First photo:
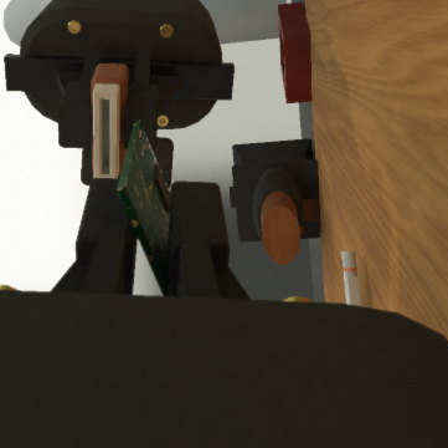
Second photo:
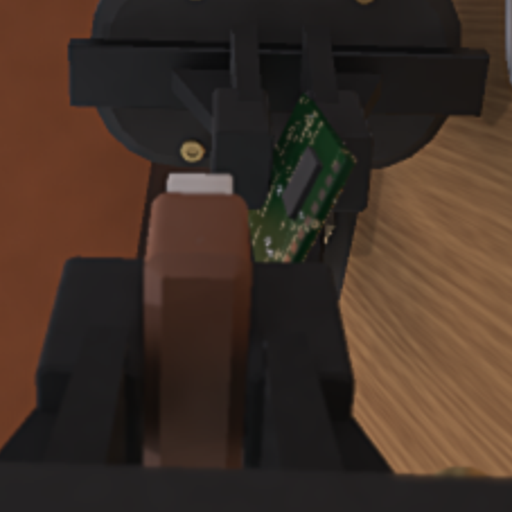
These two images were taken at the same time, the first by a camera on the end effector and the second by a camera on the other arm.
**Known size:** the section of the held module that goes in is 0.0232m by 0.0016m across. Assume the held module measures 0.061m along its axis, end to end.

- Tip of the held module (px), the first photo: (153, 159)
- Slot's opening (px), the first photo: (105, 138)
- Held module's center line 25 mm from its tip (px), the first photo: (151, 186)
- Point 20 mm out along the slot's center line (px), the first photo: (98, 169)
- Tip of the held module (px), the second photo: (309, 238)
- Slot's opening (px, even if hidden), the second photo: (197, 283)
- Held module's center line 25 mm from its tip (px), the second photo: (293, 194)
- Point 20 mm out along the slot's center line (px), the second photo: (199, 210)
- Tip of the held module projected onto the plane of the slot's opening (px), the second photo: (317, 284)
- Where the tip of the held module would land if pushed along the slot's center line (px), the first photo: (154, 141)
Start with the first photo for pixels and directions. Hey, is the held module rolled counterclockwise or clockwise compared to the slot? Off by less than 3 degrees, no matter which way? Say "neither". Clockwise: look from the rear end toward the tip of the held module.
Counterclockwise
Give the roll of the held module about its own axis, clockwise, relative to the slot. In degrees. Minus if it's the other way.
-24.3
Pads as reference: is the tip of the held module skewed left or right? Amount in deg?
0.2 degrees right
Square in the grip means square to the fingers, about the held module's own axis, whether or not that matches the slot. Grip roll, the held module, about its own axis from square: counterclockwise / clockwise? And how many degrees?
24.3 degrees counterclockwise
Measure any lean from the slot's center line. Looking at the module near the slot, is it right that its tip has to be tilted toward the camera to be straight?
Yes
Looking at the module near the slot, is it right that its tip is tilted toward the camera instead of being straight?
No
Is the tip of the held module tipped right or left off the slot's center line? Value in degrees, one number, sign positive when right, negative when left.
1.5
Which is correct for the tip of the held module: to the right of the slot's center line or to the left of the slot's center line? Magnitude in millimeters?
14.2 mm right
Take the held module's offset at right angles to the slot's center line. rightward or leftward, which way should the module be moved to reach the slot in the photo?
leftward
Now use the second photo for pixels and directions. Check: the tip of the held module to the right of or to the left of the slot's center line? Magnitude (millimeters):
14.2 mm right
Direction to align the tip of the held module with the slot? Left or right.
Left
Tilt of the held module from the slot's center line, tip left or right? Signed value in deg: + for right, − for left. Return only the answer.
1.5
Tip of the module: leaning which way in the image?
Right
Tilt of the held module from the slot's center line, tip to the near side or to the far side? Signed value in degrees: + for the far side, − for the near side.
-11.6
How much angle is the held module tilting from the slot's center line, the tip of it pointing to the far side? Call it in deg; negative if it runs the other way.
-11.6
